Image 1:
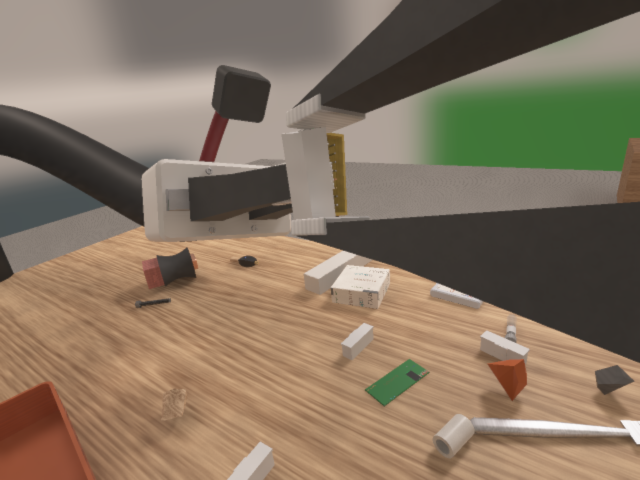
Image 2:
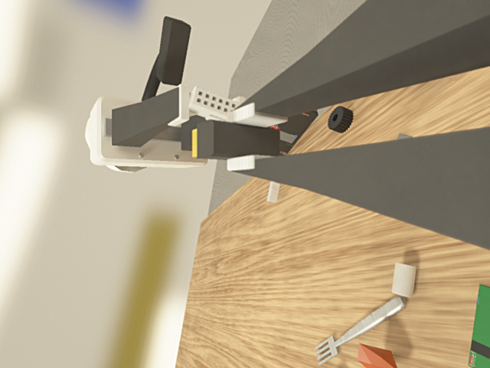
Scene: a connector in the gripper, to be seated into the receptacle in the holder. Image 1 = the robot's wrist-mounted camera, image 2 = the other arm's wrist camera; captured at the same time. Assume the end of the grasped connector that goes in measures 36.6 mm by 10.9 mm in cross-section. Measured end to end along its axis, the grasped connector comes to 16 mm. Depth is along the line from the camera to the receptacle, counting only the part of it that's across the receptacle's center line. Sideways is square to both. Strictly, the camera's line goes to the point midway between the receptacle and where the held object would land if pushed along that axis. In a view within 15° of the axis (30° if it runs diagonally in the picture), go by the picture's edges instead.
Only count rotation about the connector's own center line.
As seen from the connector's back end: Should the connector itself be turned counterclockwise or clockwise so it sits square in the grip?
Clockwise

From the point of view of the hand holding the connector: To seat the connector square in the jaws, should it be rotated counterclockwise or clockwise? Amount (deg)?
13 degrees clockwise

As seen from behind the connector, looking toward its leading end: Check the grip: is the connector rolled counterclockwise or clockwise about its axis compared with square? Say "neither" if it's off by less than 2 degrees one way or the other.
Counterclockwise
